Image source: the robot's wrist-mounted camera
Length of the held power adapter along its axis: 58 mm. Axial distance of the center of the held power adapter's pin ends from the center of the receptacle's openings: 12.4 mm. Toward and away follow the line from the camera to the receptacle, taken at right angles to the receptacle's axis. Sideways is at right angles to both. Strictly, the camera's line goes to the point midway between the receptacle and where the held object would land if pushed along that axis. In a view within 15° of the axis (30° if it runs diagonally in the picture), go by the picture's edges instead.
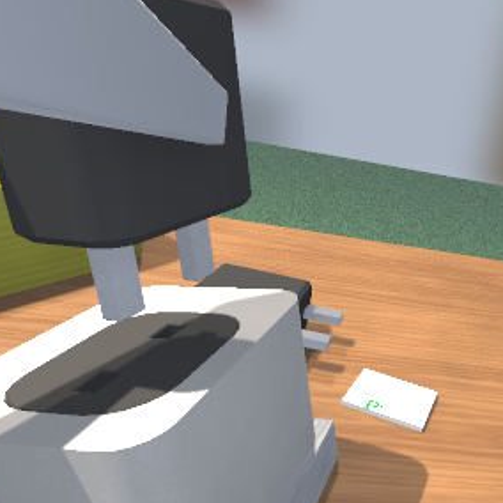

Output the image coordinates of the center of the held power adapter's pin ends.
[166, 294]

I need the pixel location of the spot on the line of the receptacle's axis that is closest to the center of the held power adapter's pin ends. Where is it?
[123, 301]

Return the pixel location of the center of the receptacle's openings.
[136, 353]

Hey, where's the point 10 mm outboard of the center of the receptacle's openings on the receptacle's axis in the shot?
[126, 311]

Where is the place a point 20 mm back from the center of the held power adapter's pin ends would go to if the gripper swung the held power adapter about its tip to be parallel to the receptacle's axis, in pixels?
[145, 202]

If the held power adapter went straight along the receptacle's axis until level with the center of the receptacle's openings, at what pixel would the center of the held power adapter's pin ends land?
[177, 345]

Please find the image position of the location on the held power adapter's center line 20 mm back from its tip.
[149, 202]

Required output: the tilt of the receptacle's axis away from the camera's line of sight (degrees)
66

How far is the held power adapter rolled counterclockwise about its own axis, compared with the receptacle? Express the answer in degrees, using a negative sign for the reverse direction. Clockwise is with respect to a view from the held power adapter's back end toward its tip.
-5

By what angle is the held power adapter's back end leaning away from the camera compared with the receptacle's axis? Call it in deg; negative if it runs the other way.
-1
